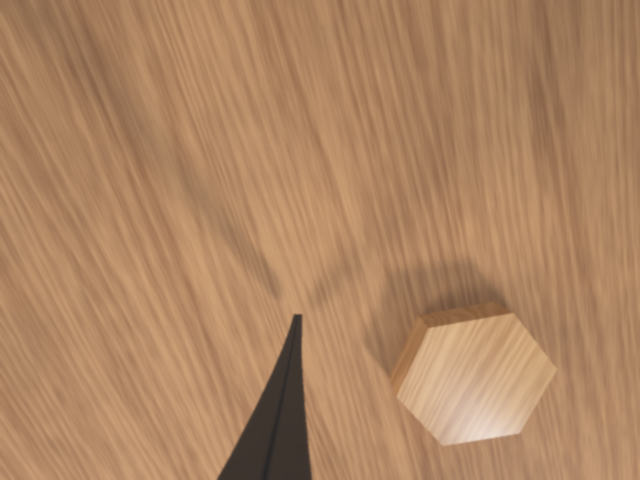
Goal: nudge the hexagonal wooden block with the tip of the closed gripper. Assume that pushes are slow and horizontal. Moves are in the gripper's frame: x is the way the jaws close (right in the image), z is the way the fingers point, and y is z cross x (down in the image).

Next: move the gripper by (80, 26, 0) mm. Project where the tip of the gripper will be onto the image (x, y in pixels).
(445, 367)

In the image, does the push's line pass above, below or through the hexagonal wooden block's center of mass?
Through it

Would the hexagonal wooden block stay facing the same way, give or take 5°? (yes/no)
yes
